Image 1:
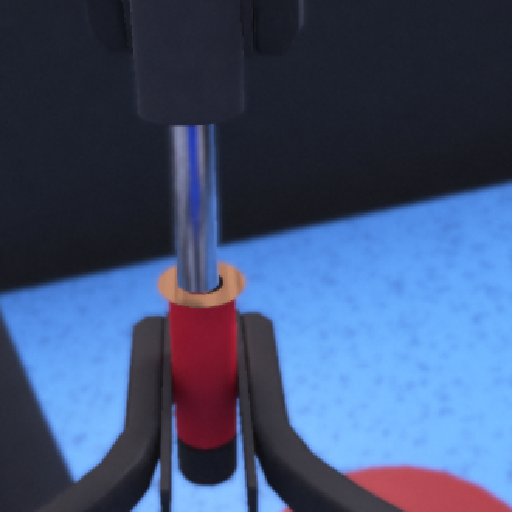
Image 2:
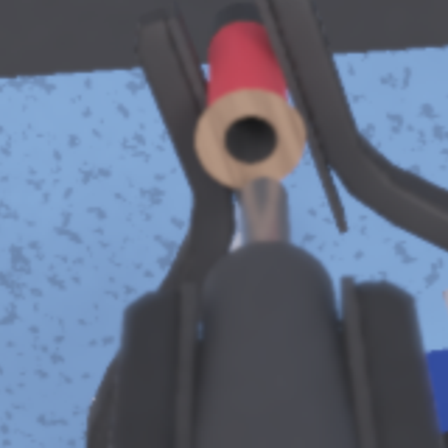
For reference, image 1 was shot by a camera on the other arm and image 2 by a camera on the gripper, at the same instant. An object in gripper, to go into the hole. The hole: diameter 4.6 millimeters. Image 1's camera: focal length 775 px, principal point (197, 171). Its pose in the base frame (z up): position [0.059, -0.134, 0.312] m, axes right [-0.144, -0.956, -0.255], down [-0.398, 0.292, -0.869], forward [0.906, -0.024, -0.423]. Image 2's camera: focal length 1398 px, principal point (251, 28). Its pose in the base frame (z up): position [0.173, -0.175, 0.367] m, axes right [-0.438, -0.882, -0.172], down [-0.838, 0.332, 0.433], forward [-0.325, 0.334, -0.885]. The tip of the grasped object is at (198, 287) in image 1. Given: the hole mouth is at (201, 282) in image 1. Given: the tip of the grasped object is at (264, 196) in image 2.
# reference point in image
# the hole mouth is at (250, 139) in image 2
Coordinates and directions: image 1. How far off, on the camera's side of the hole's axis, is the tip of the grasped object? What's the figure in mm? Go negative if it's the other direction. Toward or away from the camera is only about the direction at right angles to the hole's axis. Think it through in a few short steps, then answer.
Image 1: tip at (198, 287), hole at (201, 282)
Image 2: tip at (264, 196), hole at (250, 139)
Let g be the gap along the axis, d the offset away from image 1's camera, and s the offset to the right in image 1
s ≈ -0.3 mm
In image 1 it looks -0.5 mm out along the axis: 0.85 g + 0.53 d = -0.5
In image 2 it looks 4.7 mm out along the axis: 0.42 g - 0.88 d - 0.23 s = 4.7
Solving: g = 2.1 mm, d = -4.3 mm
Answer: +4.3
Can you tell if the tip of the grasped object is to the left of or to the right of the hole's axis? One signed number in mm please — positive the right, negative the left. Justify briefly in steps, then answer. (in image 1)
Tip at (198, 287), hole at (201, 282)
Gap along the axis ≈ 2.1 mm
Pushed straight in, it lands at (198, 306)
Its miss has a component of 3.4 px to the left
Scale that way ≈ 9.92 px/mm
Offset = 3.4 / 9.92 = 0.3 mm
Answer: -0.3
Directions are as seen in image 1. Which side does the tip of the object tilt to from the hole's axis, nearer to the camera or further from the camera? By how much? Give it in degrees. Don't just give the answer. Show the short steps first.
If it were straight, the object would be seen about 57° from end-on
It's seen about 61° from end-on
Its tail end leans 61 - 57 = 4° further from the camera, so its tip points nearer to the camera
Answer: nearer, 4°
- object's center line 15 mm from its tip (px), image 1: (192, 141)
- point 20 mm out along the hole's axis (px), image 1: (195, 99)
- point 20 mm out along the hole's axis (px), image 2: (259, 260)
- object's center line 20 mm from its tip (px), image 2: (269, 315)
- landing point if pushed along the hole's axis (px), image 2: (263, 184)
